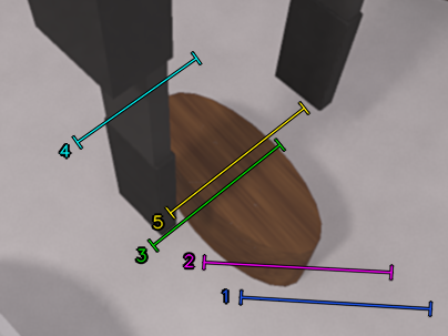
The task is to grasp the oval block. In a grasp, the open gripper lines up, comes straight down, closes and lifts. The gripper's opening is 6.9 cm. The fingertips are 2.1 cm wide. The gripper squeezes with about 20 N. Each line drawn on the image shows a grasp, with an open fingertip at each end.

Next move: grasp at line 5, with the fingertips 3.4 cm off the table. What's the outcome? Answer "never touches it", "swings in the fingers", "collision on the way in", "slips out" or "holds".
never touches it
